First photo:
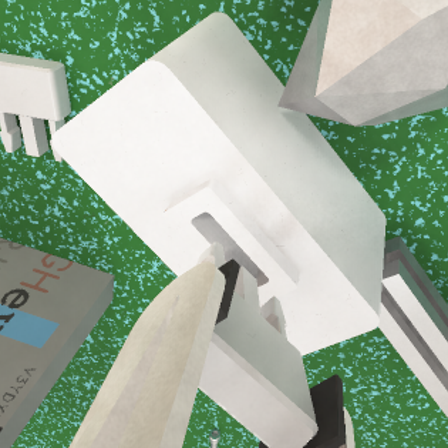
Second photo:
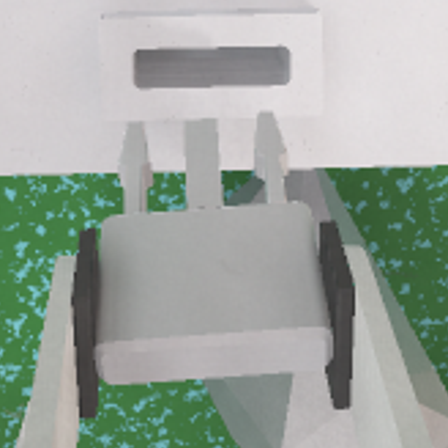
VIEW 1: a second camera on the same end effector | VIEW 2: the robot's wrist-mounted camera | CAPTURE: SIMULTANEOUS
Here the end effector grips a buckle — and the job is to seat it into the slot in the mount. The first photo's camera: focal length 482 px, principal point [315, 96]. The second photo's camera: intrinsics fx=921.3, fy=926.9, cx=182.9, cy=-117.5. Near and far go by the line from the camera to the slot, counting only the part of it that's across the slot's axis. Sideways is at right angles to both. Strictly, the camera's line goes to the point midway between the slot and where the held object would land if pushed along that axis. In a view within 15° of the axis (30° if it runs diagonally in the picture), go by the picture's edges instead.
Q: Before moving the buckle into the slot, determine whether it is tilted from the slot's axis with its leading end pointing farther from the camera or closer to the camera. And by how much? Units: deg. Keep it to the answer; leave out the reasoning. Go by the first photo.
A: 23° farther
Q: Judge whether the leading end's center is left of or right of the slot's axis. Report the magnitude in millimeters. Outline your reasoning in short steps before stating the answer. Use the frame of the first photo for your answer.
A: Leading end at [240, 279], slot at [230, 251]
Gap along the axis ≈ 11.8 mm
Pushed straight in, it lands at [253, 247]
Its miss has a component of 19.9 px right
Scale that way ≈ 3.55 px/mm
Offset = 19.9 / 3.55 = 5.6 mm
So: 5.6 mm right
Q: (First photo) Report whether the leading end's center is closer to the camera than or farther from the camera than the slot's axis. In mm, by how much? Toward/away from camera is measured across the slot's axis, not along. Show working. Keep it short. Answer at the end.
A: The first photo: leading end at [240, 279], slot at [230, 251]
The second photo: leading end at [201, 129], slot at [211, 67]
Let g be the gap along the axis, d the offset away from the first photo's camera, and s the offset to the right in the first photo
s ≈ 5.6 mm
In the first photo it looks 5.2 mm out along the axis: 0.73 g + 0.69 d - 0.02 s = 5.2
In the second photo it looks 10.0 mm out along the axis: 0.28 g - 0.86 d + 0.42 s = 10.0
Solving: g = 12.0 mm, d = -5.0 mm
So: 5.0 mm closer
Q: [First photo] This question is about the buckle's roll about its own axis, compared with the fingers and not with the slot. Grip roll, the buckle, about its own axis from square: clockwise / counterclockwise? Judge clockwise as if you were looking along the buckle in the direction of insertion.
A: counterclockwise
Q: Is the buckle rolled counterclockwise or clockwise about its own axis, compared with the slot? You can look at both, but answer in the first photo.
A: counterclockwise
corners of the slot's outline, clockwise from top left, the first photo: [188, 220], [207, 210], [271, 281], [252, 289]
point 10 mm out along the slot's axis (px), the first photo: [218, 277]
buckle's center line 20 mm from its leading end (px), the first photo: [243, 327]
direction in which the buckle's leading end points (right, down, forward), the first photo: [-0.18, -0.15, 0.97]
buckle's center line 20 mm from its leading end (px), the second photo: [206, 229]
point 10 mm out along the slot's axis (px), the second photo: [213, 84]
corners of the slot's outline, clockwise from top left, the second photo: [131, 49], [290, 45], [290, 85], [132, 89]
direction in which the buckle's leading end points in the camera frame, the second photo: [-0.02, -0.51, 0.86]
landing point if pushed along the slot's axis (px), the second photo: [199, 106]
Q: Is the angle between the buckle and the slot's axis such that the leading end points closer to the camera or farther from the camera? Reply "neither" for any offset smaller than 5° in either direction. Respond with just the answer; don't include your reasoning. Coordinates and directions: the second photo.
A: closer
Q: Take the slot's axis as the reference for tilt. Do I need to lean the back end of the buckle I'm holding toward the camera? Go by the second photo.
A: Yes.
